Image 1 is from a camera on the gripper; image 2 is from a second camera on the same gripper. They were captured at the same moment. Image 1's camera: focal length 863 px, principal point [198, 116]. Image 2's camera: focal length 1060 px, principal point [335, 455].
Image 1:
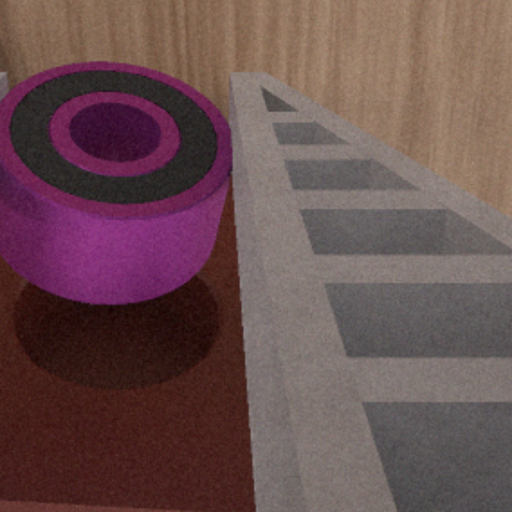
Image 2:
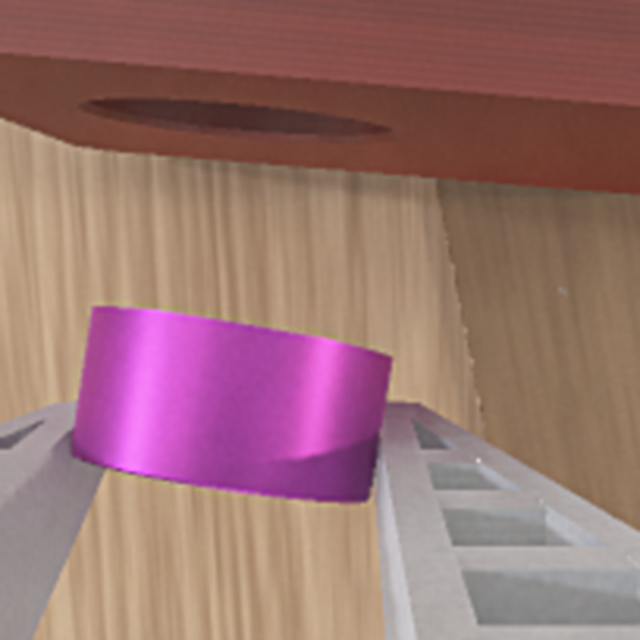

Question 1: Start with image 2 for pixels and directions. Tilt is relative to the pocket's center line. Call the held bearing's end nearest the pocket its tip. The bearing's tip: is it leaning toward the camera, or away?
away
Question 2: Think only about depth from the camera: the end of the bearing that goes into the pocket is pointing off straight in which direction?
Away from the camera
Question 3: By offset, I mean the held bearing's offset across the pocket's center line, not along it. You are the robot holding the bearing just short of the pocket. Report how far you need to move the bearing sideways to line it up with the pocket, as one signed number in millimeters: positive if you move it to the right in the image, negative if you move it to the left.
-1.6 mm
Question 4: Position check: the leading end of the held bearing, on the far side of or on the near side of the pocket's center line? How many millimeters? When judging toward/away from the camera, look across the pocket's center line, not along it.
Near side, 5.6 mm
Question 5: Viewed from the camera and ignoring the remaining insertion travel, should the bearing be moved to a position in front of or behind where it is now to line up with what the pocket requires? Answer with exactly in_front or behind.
behind
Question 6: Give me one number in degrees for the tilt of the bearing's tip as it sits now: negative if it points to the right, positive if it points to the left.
-5°
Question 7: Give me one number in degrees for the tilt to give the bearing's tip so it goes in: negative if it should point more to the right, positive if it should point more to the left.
+5°
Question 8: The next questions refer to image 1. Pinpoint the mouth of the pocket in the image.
[117, 307]
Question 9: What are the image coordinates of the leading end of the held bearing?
[104, 214]
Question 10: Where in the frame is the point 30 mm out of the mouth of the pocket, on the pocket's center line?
[125, 134]
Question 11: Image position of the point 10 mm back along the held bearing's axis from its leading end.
[112, 158]
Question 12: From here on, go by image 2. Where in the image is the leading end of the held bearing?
[244, 334]
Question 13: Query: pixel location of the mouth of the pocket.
[242, 123]
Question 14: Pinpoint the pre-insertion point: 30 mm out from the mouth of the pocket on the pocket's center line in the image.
[224, 416]
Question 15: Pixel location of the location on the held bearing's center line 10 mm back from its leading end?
[229, 433]
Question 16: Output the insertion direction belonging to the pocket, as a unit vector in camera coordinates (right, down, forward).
[0.08, -0.98, -0.20]
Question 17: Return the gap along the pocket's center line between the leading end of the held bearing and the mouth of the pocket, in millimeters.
20.7 mm
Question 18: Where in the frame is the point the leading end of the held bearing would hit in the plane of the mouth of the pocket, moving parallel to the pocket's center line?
[258, 118]
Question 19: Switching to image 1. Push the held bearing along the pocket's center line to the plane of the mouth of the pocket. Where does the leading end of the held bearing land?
[100, 332]
